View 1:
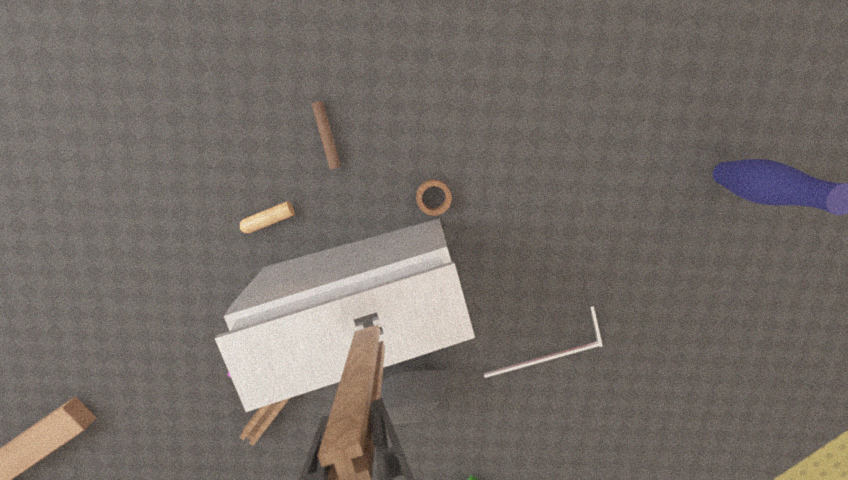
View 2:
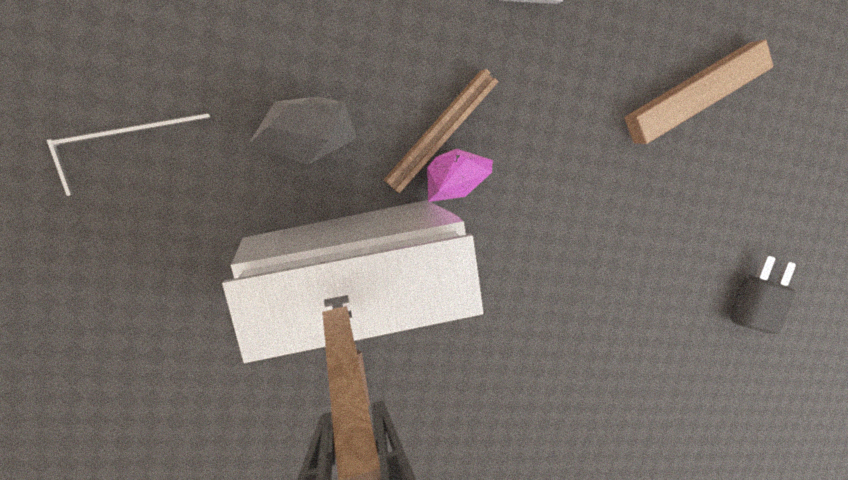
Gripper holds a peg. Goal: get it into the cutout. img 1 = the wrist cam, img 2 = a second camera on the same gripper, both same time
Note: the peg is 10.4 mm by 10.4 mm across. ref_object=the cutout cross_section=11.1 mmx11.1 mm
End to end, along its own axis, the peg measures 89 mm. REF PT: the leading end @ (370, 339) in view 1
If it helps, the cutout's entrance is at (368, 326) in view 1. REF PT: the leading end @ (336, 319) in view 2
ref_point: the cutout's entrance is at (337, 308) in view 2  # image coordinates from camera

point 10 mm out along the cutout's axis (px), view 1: (369, 336)
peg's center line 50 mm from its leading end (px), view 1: (359, 393)
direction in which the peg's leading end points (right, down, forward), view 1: [-0.03, -0.14, 0.99]
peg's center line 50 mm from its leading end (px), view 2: (348, 393)
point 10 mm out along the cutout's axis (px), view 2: (337, 317)
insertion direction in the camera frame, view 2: [-0.13, -0.22, 0.97]
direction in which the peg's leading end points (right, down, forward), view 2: [-0.22, -0.31, 0.92]
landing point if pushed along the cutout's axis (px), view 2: (337, 308)
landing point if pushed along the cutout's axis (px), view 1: (368, 327)

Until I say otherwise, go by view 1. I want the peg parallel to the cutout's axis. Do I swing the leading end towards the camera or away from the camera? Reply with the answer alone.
towards

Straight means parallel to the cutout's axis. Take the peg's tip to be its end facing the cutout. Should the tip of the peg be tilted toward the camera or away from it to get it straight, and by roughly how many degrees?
Toward the camera, 5°

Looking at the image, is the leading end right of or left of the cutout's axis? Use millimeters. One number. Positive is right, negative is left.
0

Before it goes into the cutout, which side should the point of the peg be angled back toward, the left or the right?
It should be angled back toward the left.
